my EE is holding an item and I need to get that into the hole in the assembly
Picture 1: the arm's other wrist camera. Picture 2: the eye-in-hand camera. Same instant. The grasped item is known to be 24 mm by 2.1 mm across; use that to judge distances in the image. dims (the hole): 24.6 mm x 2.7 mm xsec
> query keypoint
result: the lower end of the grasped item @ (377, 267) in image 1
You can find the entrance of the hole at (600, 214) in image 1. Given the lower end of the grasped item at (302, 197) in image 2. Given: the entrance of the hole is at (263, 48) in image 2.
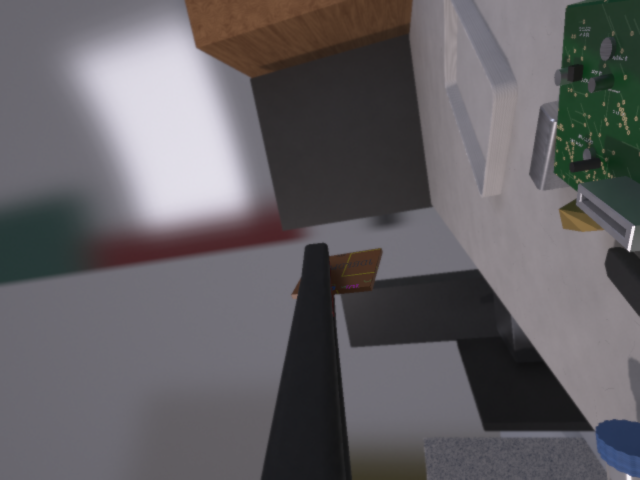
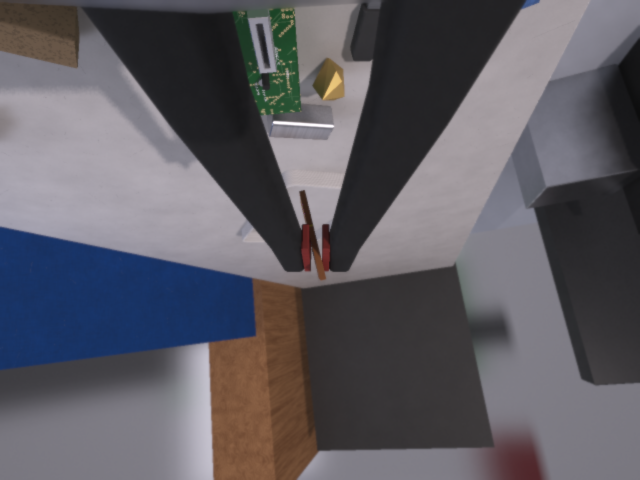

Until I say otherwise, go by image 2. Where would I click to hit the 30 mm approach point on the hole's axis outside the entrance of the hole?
(269, 109)

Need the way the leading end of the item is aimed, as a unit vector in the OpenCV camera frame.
[-0.23, -0.97, 0.07]

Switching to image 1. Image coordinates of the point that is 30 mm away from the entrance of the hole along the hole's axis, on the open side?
(493, 228)

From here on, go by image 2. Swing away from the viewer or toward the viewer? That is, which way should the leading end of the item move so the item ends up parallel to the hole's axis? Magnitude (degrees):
away, 9 deg

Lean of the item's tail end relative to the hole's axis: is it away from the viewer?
yes

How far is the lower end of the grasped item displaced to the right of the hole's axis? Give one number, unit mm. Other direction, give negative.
9.7

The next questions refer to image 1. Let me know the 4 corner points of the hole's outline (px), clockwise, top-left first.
(580, 194), (625, 230), (623, 238), (580, 201)

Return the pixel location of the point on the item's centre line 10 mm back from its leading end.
(352, 271)

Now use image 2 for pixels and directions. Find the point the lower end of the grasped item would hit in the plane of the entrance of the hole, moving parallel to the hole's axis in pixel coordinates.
(286, 46)

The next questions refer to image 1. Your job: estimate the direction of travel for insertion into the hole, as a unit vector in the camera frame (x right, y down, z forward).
[0.96, -0.14, -0.25]

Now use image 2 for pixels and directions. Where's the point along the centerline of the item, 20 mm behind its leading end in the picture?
(314, 248)

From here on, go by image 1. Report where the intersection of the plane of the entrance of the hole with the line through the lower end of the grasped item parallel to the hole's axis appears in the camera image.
(596, 241)

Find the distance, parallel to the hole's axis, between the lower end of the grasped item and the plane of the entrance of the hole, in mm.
69.6 mm
